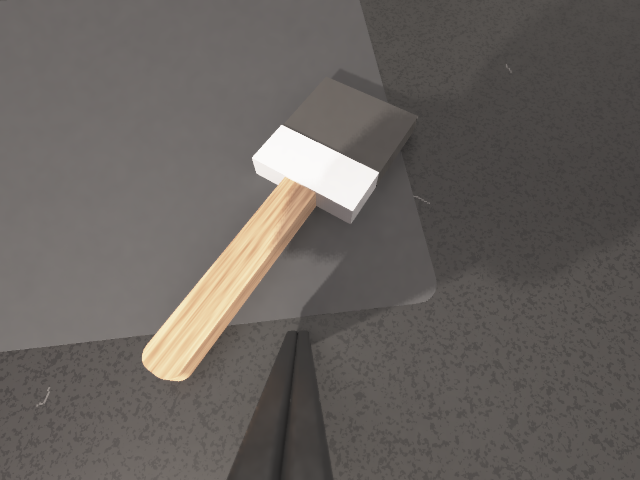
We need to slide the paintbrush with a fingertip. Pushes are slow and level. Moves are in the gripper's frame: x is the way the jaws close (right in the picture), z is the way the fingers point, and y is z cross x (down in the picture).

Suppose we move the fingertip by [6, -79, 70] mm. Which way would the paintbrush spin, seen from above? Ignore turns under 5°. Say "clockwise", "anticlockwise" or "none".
none
